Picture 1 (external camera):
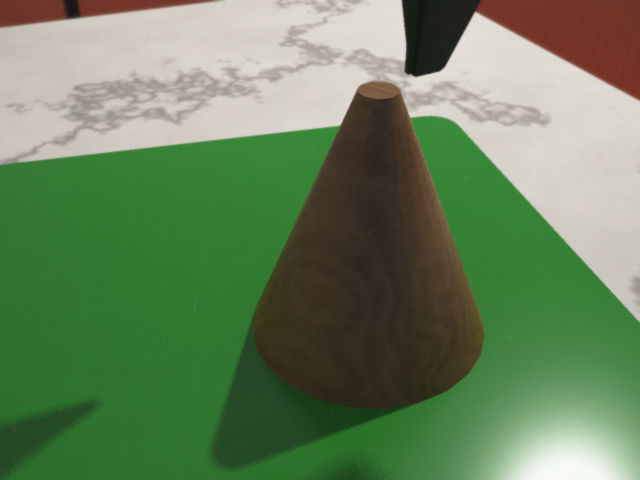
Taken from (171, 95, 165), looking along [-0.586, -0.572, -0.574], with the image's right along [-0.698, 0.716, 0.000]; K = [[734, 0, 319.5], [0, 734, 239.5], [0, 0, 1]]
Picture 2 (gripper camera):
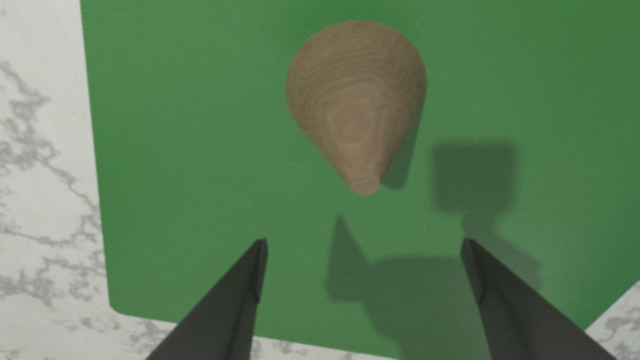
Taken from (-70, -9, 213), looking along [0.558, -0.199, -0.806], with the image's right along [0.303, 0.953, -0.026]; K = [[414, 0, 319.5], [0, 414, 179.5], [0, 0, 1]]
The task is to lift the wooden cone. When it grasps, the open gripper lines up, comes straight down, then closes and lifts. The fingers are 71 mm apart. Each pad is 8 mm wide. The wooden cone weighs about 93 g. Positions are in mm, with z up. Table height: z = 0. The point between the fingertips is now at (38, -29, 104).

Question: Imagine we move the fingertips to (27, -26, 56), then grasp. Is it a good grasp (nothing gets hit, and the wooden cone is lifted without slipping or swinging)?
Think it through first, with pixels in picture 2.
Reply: Open fingertips: (278, 150) and (438, 148)
Their height above the table: 56 mm
Way in: clear.
The fingers overlap it by 27 mm from their tips.
Width at the pads: 32 mm
Once gripped, the pads press on it about 20° from head-on.
Weight: about 93 g
Center of mass: (357, 113), 1 mm horizontally from the middle of where it's gripped
The pads can hold that.
Answer: Yes

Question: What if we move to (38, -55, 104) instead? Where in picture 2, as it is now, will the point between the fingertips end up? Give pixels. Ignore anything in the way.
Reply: (297, 258)

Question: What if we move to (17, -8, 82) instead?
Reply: (403, 153)
